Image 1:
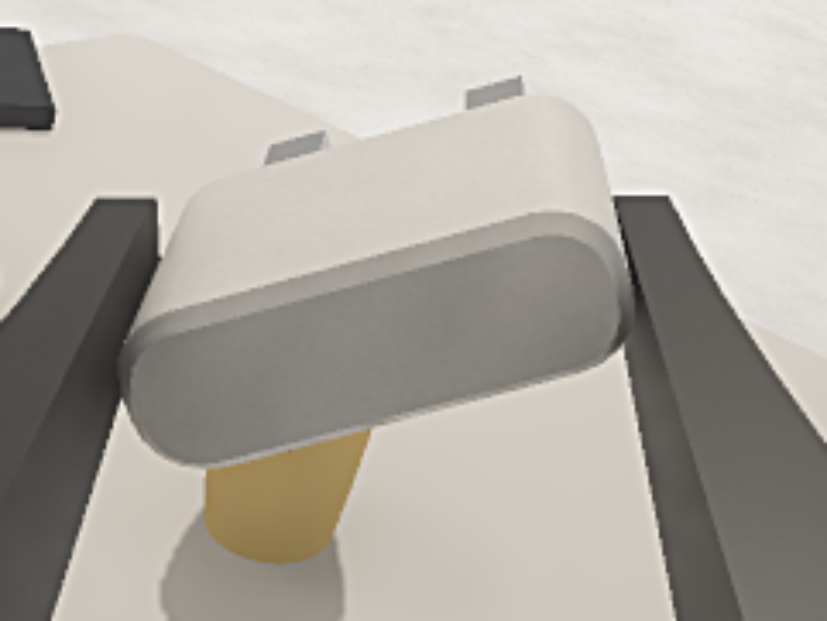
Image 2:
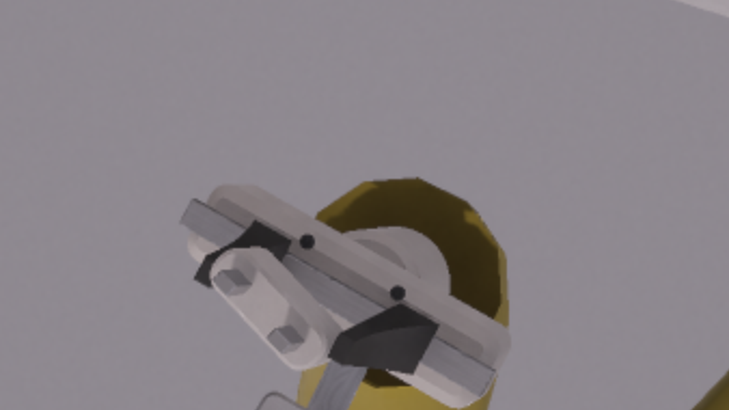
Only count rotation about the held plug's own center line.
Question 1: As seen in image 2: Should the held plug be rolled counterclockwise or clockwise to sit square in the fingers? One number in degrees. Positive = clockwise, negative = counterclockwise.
-16.8

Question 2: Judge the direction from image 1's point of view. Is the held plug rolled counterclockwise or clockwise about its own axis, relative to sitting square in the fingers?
counterclockwise

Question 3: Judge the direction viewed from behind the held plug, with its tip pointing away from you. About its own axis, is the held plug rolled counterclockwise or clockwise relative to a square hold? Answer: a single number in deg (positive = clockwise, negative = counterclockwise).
-16.8

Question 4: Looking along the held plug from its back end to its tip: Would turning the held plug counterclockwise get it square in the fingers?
no
